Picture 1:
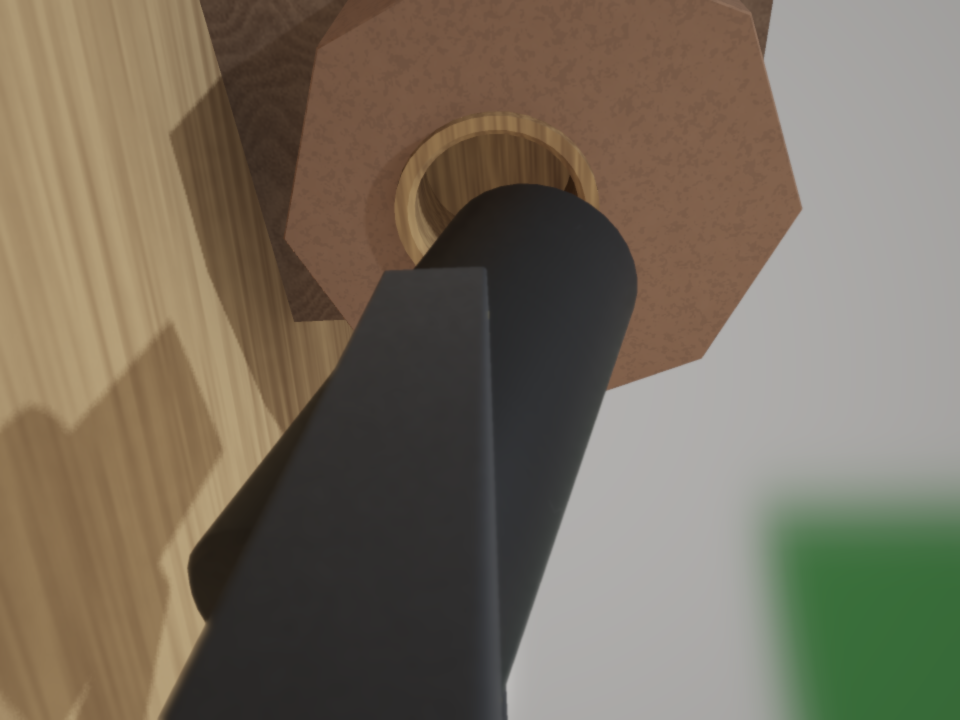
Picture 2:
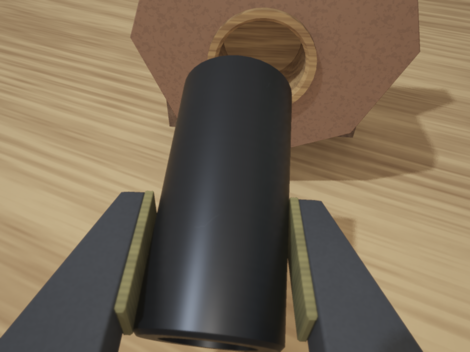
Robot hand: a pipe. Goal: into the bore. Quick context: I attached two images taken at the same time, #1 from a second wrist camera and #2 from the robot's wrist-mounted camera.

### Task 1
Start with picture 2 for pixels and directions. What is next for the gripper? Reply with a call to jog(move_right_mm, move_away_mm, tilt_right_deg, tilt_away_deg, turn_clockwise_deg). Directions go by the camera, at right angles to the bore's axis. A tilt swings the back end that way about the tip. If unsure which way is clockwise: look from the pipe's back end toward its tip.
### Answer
jog(6.6, 6.7, 1, -18, 0)
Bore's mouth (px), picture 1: [496, 216]
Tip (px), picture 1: [535, 278]
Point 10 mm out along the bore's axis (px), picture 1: [495, 243]
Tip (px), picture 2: [237, 96]
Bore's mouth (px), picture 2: [261, 66]
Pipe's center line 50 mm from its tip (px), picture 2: [216, 277]
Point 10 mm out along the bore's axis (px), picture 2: [260, 80]
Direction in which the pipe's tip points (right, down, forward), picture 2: [0.10, -0.88, 0.47]
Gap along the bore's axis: 32.0 mm
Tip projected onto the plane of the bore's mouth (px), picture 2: [243, 47]
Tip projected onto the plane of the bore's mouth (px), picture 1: [531, 182]

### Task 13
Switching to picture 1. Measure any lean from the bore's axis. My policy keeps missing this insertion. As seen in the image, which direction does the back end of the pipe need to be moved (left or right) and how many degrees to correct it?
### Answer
Right, 18 degrees

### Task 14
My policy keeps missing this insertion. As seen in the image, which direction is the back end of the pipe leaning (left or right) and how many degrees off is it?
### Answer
Left, 18 degrees
